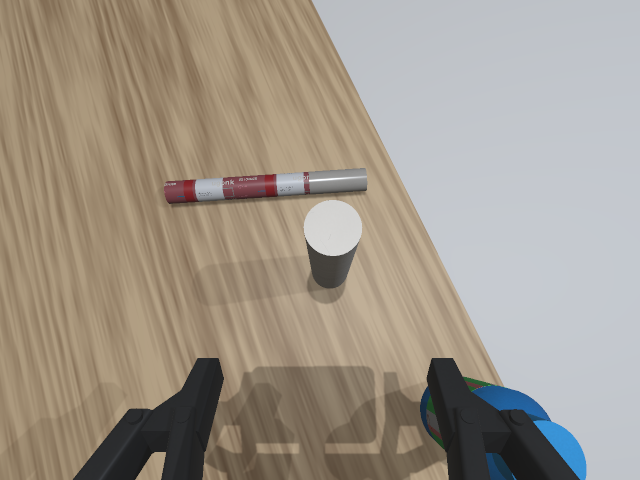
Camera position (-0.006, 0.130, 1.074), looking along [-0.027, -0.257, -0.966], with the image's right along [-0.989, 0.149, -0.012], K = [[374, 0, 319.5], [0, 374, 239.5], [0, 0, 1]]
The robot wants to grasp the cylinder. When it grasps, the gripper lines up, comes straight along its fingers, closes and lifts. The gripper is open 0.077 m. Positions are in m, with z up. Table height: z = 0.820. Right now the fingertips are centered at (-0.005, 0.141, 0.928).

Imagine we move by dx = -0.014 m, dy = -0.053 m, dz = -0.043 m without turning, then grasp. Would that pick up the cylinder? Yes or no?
Yes
